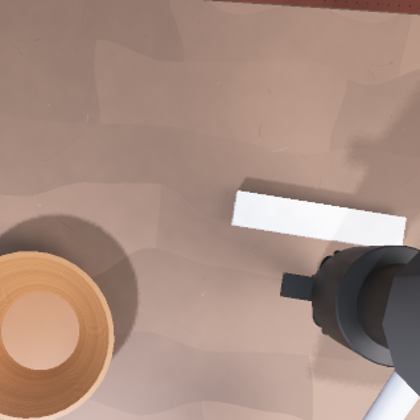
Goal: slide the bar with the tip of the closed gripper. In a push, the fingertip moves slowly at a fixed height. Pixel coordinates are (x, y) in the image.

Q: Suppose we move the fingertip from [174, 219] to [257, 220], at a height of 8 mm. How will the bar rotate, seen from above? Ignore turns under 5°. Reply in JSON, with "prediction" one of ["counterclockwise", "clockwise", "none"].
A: {"prediction": "none"}
